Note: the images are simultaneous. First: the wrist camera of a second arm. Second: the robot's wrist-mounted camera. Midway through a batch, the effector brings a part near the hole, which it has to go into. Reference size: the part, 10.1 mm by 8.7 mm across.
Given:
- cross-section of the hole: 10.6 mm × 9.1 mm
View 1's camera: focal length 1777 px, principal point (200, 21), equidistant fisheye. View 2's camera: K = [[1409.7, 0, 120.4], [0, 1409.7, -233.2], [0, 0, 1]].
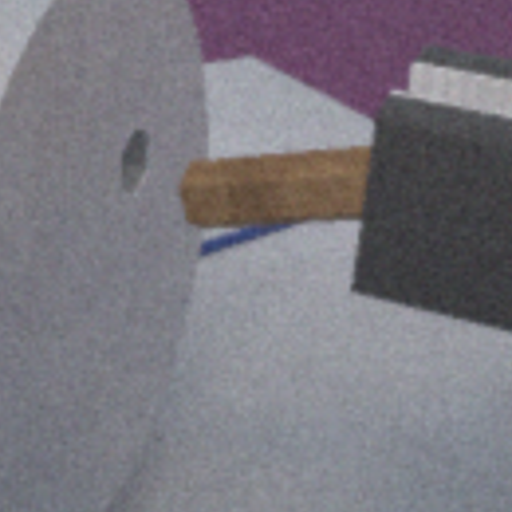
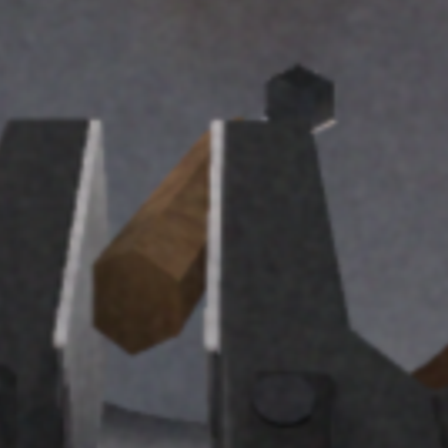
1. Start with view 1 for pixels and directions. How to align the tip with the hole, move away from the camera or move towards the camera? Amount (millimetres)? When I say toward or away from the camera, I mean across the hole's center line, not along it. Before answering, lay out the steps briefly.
View 1: tip at (198, 195), hole at (136, 162)
View 2: tip at (238, 156), hole at (299, 102)
Let g be the gap along the axis, d the offset away from view 1's camera, and s the offset downward in view 1
s ≈ 3.2 mm
In view 1 it looks 9.2 mm out along the axis: 0.93 g + 0.36 d = 9.2
In view 2 it looks -7.3 mm across the axis (right is positive): 0.93 d - 0.36 s = -7.3
Solving: g = 12.5 mm, d = -6.6 mm
So: 6.6 mm away
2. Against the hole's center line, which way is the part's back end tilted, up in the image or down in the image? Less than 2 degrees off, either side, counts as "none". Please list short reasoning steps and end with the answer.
Tip at (198, 195)
20 mm back along its center line: (325, 185)
If it were straight, that would be at (337, 217)
The difference has a component of 29.6 px up in the image
At about 7.52 px/mm, that's 29.6 / 7.52 = 3.9 mm
Its back end leans asin(3.9 / 20) = 11° that way, so its tip points down in the image
So: up
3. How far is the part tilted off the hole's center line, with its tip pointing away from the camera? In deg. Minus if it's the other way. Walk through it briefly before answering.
If it were straight, the part would be seen about 71° from end-on
It's seen about 57° from end-on
Its back end leans 71 - 57 = 14° towards the camera, so its tip points away from the camera
So: +14
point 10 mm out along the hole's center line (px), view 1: (201, 172)
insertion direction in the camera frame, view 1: [-0.93, -0.12, 0.34]
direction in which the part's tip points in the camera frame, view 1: [-0.84, 0.11, 0.54]
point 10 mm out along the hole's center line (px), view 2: (298, 144)
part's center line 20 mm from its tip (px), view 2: (200, 209)
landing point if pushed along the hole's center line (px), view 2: (243, 103)
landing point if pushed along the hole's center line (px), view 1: (115, 181)
